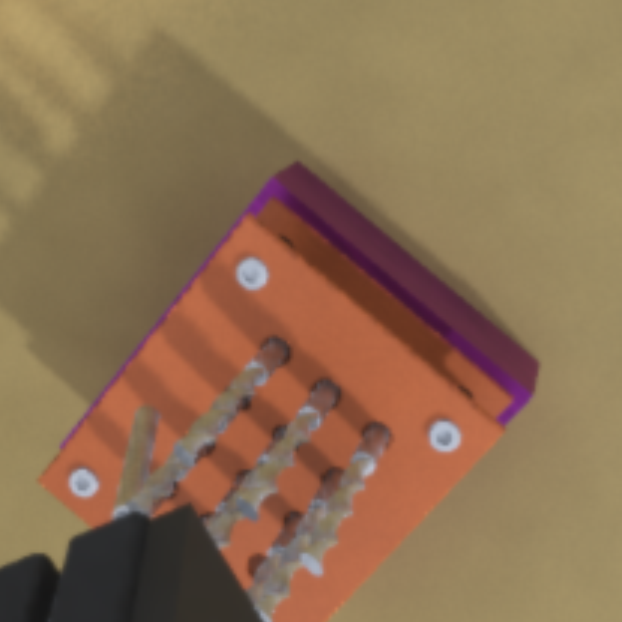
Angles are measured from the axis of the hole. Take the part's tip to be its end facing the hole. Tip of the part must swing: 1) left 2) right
2
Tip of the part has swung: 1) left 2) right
1
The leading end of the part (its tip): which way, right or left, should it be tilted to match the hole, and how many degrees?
Right, 13°
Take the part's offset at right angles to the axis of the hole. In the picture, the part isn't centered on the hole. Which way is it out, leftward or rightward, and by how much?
Leftward, 11.6 mm
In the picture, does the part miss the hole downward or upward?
It misses upward in the picture.
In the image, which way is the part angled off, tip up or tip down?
Tip up
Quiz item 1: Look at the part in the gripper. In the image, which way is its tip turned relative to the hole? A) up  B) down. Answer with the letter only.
A
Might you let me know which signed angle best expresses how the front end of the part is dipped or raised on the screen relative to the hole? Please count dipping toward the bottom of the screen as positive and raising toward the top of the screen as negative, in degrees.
-11°
